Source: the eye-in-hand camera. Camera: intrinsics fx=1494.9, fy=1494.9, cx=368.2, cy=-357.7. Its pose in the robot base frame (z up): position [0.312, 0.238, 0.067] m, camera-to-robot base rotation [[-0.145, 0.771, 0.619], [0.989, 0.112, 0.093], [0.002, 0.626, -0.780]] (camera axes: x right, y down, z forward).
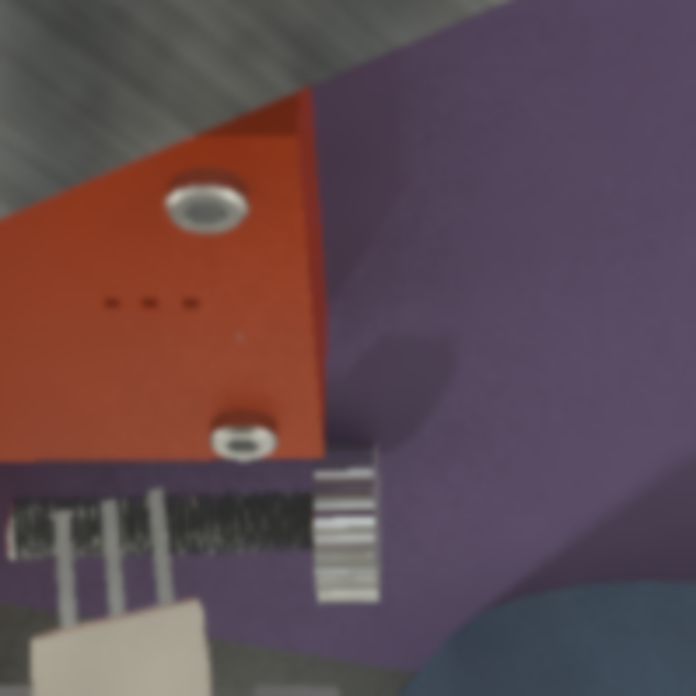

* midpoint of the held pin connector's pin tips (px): (109, 502)
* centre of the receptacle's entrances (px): (150, 304)
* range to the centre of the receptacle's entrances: 10.6 cm
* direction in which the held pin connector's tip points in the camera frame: [-0.21, -0.67, 0.71]
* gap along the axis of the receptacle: 1.4 cm
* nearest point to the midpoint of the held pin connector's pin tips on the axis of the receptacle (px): (123, 538)
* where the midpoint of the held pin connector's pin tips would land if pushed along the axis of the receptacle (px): (138, 265)
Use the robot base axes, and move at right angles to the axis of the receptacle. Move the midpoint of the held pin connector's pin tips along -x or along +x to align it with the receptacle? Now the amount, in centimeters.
+x, 0.5 cm
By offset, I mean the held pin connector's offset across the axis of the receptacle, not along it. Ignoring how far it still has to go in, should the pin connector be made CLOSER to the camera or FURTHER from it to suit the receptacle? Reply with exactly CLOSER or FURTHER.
FURTHER
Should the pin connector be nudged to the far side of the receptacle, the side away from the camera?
Yes
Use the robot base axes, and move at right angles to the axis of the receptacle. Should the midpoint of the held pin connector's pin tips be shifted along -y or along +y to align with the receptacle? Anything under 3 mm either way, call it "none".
none
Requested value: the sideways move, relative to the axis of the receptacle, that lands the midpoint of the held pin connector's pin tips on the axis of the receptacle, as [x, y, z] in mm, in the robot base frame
[4.8, 1.0, 0.0]
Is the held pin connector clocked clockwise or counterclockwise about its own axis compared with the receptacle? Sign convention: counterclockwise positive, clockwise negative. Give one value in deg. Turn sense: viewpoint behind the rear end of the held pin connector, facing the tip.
-1
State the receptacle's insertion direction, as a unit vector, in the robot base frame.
[0.00, 0.00, -1.00]
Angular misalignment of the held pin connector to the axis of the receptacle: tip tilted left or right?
left
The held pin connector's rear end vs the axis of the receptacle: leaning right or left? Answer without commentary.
right
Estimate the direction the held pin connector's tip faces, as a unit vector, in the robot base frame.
[-0.05, -0.22, -0.97]
